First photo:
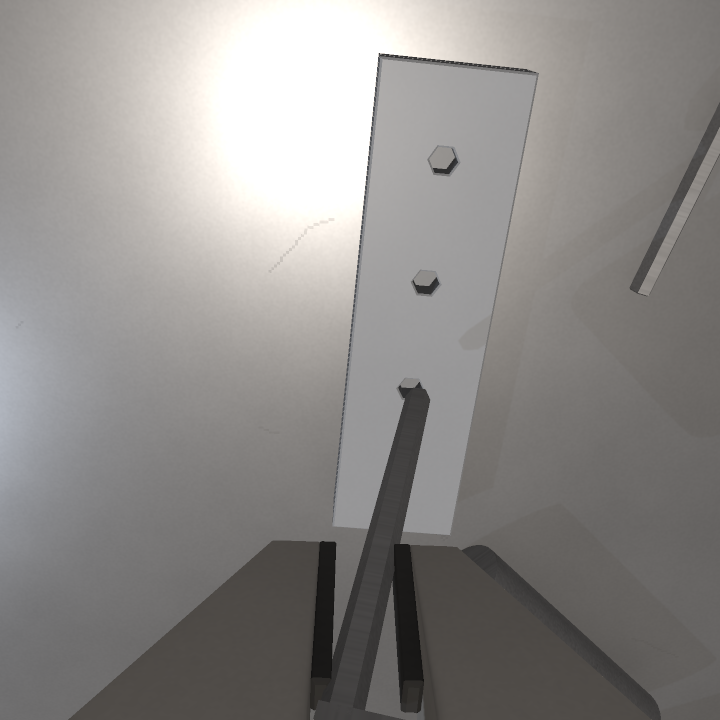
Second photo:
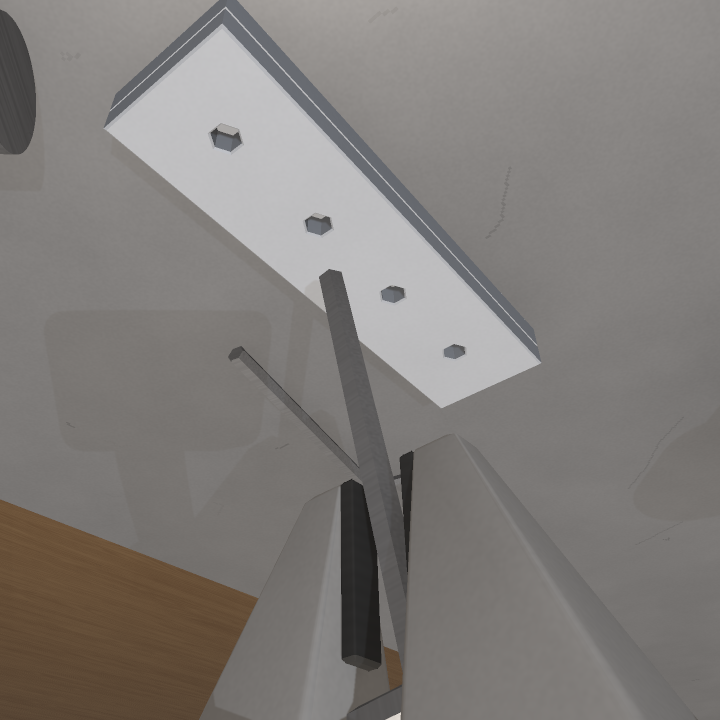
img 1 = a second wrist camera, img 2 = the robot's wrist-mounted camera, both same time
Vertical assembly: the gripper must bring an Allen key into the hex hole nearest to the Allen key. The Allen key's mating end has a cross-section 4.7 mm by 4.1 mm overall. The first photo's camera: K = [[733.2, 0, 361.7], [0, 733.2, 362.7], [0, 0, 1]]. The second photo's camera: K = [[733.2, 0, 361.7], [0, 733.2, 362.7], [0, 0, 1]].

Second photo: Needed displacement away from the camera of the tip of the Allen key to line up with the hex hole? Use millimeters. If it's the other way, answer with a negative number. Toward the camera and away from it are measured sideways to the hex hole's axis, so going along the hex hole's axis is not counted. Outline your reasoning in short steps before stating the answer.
The second photo: tip at [331, 278], hex hole at [318, 225]
The first photo: tip at [418, 397], hex hole at [410, 389]
Let g be the gap along the axis, d the offset away from the second photo's camera, and s the offset to the right in the second photo
s ≈ 2.4 mm
In the second photo it looks 9.0 mm out along the axis: 0.64 g + 0.77 d - 0.01 s = 9.0
In the first photo it looks 1.6 mm out along the axis: 0.47 g - 0.5 d - 0.73 s = 1.6
Solving: g = 10.4 mm, d = 3.1 mm
Final answer: -3.1
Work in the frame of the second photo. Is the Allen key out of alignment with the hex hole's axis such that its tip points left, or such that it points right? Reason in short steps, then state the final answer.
Tip at [331, 278]
50 mm back along its center line: [385, 513]
If it were straight, that would be at [330, 542]
The difference has a component of 53.5 px right
At about 7.74 px/mm, that's 53.5 / 7.74 = 6.9 mm
Its back end leans asin(6.9 / 50) = 8° that way, so its tip points left
Final answer: Left
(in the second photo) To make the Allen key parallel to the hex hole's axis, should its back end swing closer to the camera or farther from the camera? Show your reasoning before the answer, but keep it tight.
If it were straight, the Allen key would be seen about 44° from end-on
It's seen about 37° from end-on
Its back end leans 44 - 37 = 7° closer to the camera, so its tip points farther from the camera
Final answer: Farther
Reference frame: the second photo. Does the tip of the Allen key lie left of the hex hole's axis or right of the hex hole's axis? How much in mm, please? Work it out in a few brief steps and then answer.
Tip at [331, 278], hex hole at [318, 225]
Gap along the axis ≈ 10.5 mm
Pushed straight in, it lands at [331, 239]
Its miss has a component of 13.1 px right
Scale that way ≈ 5.48 px/mm
Offset = 13.1 / 5.48 = 2.4 mm
Final answer: 2.4 mm right
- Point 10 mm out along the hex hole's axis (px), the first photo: [414, 413]
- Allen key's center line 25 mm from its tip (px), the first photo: [400, 468]
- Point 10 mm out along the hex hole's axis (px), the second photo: [317, 263]
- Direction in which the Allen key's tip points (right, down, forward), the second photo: [-0.17, -0.68, 0.72]
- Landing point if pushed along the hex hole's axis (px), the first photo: [414, 372]
